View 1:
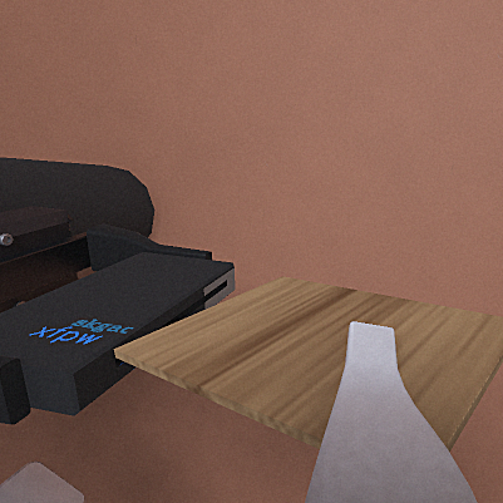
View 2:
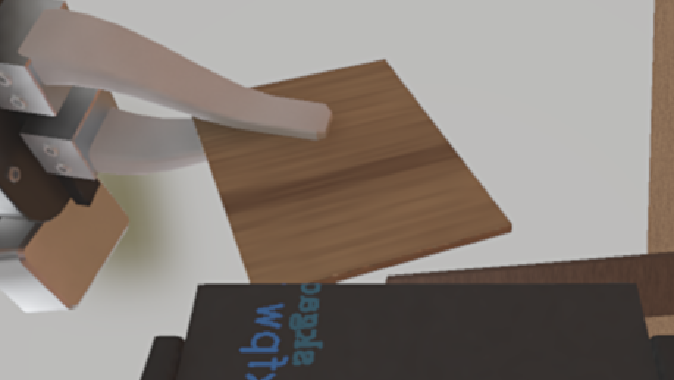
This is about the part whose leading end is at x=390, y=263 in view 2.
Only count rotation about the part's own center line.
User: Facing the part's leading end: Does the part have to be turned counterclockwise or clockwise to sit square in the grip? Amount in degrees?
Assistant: Counterclockwise, 3°

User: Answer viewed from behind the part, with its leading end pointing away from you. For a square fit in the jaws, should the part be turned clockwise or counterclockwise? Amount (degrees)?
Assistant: Clockwise, 3°

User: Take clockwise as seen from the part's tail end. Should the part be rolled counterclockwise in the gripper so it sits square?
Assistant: No

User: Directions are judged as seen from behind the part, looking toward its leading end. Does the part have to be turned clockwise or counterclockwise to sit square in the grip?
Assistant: Clockwise
